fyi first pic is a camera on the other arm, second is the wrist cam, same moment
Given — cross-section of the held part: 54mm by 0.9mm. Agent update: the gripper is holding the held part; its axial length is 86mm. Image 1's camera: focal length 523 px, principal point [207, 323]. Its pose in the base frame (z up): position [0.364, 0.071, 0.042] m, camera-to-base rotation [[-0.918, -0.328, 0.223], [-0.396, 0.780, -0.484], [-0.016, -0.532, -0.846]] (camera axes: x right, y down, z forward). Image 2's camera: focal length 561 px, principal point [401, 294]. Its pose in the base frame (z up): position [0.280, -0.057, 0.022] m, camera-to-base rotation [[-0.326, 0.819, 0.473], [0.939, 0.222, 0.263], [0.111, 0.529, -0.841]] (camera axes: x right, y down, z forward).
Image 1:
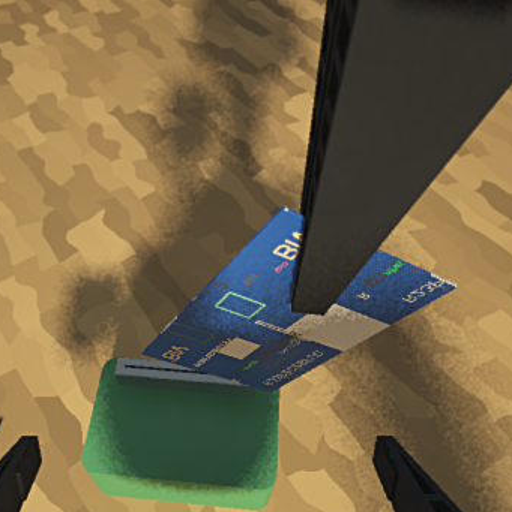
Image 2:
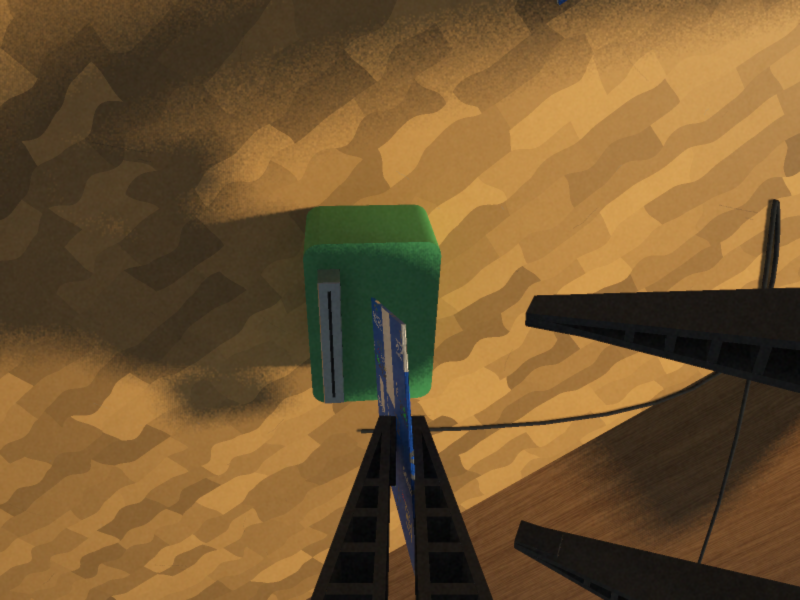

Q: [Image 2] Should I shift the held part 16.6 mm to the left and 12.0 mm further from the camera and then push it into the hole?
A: Not yet. Tilt the held part's back end 29° further from the camera, pivoting on its tip. Then make that move, and push it straight in.
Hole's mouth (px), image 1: [185, 371]
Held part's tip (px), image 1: [209, 373]
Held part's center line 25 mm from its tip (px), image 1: [245, 347]
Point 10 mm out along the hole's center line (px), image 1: [184, 360]
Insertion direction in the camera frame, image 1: [0.02, 0.53, 0.85]
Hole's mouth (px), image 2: [331, 347]
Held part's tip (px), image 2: [377, 373]
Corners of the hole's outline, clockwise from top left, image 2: [327, 293], [330, 293], [335, 395], [332, 395]
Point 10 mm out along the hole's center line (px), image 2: [331, 363]
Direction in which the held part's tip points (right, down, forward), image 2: [-0.12, -0.06, 0.99]
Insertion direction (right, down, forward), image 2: [-0.11, -0.53, 0.84]
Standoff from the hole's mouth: 32.5 mm
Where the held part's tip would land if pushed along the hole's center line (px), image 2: [371, 321]
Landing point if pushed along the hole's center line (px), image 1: [210, 408]
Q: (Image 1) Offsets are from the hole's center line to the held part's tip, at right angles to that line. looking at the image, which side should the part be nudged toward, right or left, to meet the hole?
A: left
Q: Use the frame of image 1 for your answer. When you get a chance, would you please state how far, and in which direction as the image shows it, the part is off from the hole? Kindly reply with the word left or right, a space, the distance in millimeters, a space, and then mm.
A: right 9.4 mm
